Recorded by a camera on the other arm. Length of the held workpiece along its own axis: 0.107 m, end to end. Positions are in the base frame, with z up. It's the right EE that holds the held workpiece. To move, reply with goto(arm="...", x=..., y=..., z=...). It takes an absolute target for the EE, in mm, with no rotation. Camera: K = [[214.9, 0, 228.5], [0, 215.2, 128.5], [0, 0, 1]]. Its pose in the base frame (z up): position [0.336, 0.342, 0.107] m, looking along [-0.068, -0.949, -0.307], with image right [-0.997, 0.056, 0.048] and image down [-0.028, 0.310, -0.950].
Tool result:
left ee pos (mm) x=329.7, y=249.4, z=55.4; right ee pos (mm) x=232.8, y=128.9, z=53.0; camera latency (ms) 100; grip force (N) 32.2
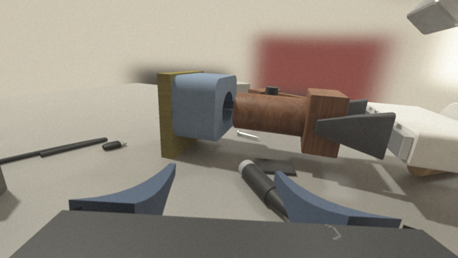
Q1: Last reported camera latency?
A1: 100 ms
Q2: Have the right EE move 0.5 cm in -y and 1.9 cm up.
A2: goto(arm="right", x=232.8, y=123.9, z=72.0)
